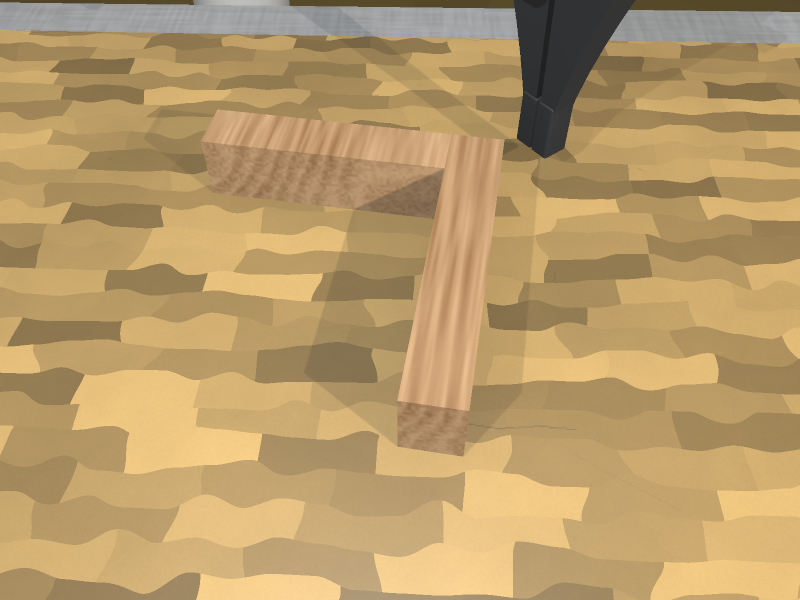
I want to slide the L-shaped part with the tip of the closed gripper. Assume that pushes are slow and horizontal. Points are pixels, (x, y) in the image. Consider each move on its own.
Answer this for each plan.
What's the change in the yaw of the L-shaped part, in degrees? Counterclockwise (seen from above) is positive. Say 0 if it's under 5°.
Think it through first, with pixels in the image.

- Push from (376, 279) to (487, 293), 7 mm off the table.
Center of mass: (397, 224)
Looking along the push, its line passes 24 mm right of the center of mass.
Pushing on the right turns it counterclockwise.
Answer: 17

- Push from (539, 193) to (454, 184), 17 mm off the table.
Center of mass: (397, 224)
Looking along the push, its line passes 25 mm right of the center of mass.
Pushing on the right turns it counterclockwise.
Answer: 15
